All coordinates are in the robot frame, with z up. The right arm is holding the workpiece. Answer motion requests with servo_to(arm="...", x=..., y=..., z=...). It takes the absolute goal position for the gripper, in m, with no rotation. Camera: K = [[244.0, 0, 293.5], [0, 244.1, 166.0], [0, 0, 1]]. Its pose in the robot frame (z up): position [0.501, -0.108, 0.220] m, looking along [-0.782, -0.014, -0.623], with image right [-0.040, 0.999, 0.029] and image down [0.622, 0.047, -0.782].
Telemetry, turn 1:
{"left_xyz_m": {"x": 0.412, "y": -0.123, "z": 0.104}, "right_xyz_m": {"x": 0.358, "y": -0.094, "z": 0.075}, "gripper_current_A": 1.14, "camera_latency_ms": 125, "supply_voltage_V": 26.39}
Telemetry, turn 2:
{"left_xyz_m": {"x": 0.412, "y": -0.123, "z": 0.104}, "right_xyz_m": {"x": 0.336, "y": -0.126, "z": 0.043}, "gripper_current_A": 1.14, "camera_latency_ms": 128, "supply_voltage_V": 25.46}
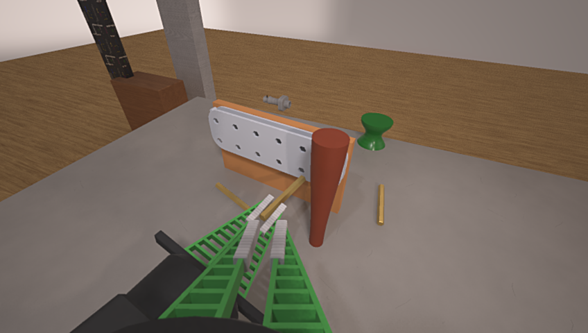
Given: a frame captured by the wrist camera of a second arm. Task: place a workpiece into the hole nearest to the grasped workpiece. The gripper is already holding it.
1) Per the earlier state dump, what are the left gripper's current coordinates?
{"x": 0.412, "y": -0.123, "z": 0.104}

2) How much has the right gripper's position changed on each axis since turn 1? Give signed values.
{"x": -0.022, "y": -0.032, "z": -0.032}

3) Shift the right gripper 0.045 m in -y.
servo_to(arm="right", x=0.336, y=-0.171, z=0.043)
